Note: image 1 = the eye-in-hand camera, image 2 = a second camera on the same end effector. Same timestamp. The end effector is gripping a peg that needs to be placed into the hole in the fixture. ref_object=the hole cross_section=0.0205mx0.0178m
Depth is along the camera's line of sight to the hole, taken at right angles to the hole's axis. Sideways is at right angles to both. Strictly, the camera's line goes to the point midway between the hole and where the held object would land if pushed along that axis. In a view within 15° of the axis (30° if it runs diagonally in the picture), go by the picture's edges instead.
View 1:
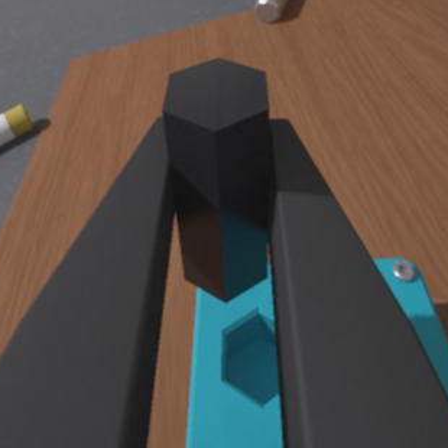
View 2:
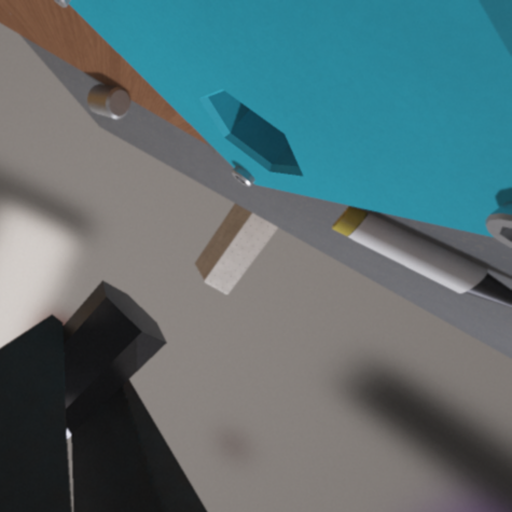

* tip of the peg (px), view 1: (226, 256)
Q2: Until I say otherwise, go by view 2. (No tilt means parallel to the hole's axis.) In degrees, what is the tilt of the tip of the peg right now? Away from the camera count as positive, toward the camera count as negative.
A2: +2°
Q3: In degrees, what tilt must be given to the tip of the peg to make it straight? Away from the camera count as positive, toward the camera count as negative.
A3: -2°
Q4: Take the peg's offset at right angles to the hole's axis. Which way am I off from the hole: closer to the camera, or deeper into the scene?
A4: Deeper into the scene.
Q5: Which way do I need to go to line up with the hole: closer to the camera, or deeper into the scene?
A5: Closer to the camera.
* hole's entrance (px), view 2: (249, 136)
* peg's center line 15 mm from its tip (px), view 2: (90, 356)
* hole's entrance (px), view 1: (261, 353)
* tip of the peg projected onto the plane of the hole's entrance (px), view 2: (272, 160)
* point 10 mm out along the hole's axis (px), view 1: (259, 329)
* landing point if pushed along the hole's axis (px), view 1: (235, 353)
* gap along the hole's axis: 37 mm
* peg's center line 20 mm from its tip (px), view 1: (222, 190)
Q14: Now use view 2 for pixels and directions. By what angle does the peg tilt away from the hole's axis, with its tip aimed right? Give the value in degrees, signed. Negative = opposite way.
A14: 1
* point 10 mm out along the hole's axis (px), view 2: (206, 185)
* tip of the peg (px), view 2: (134, 310)
